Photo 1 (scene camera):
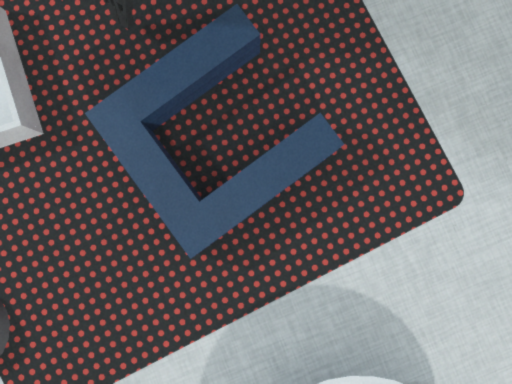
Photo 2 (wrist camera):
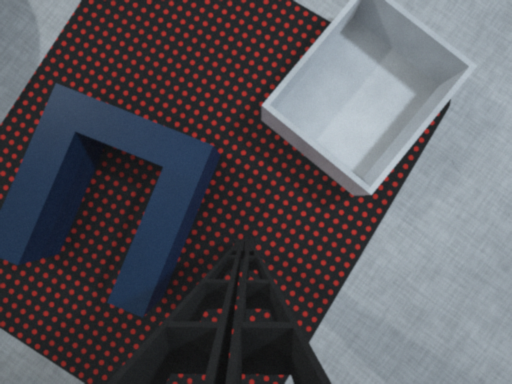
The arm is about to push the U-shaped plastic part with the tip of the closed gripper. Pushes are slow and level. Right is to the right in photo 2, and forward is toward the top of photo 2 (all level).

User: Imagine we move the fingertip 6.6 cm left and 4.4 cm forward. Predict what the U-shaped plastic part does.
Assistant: It slides, and turns counterclockwise by about 5° (seen from above).

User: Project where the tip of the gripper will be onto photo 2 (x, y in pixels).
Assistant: (160, 186)

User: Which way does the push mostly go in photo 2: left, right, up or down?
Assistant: left

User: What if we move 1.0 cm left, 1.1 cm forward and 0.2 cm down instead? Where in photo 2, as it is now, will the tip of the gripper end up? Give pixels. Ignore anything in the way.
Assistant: (232, 227)

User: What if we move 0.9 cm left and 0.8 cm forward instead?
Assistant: (233, 232)
